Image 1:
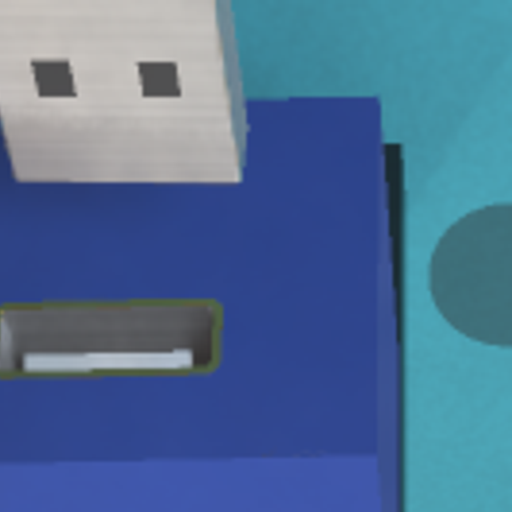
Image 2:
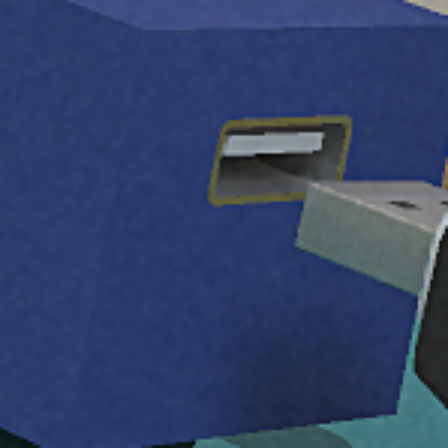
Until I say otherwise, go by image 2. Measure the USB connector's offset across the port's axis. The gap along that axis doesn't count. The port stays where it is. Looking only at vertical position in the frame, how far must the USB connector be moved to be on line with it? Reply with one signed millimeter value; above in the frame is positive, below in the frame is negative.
+1 mm
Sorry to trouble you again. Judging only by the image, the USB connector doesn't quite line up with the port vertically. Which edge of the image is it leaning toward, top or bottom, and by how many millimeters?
Bottom, 1 mm
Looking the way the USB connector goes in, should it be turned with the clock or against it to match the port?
Against it
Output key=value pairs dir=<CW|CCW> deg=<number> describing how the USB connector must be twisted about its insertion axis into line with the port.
dir=CCW deg=3
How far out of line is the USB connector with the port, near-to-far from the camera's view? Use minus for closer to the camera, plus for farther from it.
-3 mm
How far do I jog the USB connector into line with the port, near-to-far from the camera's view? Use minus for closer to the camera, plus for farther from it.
+3 mm
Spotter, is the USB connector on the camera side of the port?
Yes
